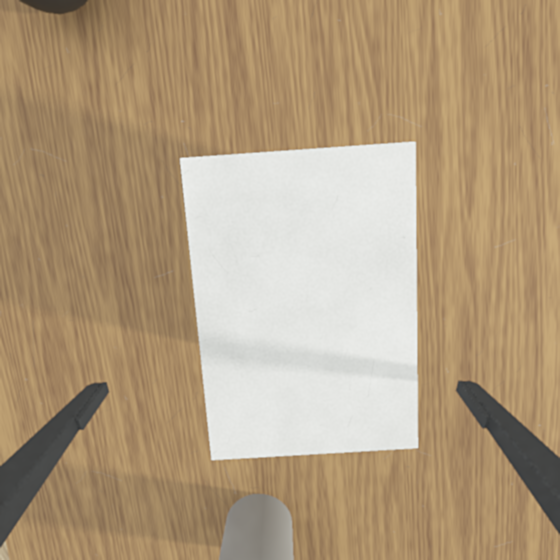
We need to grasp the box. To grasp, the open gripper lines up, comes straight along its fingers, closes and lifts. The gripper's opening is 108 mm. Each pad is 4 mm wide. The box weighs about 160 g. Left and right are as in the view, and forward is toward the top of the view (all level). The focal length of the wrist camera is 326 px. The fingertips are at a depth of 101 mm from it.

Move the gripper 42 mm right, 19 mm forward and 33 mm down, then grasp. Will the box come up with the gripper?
No

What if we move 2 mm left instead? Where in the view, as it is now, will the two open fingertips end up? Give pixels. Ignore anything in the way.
[103, 386] and [451, 385]

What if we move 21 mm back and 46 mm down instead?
[164, 383] and [399, 382]
